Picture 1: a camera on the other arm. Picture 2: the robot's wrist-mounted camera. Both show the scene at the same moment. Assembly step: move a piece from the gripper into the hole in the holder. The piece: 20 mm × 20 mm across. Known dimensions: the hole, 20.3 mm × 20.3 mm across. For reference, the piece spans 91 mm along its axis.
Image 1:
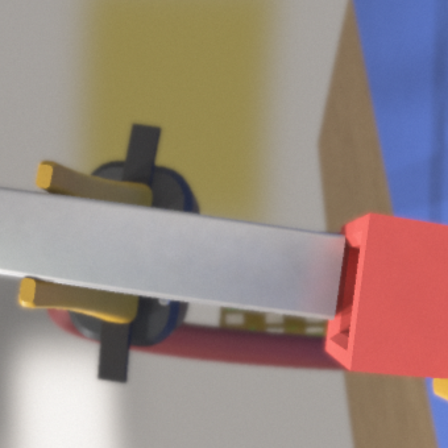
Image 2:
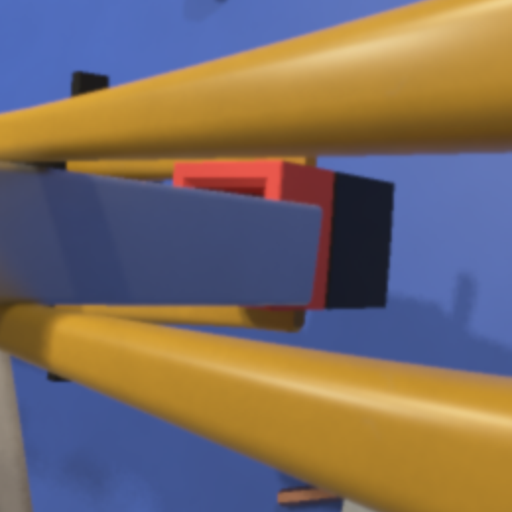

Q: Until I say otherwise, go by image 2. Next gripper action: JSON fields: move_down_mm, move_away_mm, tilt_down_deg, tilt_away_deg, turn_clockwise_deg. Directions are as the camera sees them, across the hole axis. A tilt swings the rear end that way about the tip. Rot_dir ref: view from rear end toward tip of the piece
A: {"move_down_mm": -2.9, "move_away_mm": 16.1, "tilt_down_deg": 0, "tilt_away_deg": 0, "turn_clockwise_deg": -4}
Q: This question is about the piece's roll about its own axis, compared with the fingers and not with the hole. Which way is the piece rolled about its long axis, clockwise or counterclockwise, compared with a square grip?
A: clockwise
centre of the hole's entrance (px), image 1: (343, 289)
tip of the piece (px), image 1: (333, 275)
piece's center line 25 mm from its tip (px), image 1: (232, 261)
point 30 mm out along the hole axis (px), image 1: (207, 271)
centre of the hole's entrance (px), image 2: (220, 232)
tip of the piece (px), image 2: (277, 250)
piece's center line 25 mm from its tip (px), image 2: (201, 245)
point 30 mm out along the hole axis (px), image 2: (124, 223)
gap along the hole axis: 0 mm
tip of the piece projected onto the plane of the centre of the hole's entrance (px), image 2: (277, 250)
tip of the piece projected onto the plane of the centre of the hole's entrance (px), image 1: (333, 275)
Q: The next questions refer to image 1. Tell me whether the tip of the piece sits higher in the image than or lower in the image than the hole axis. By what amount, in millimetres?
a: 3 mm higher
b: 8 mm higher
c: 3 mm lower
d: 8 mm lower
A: a
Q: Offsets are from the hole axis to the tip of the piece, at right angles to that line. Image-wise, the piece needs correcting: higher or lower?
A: Lower
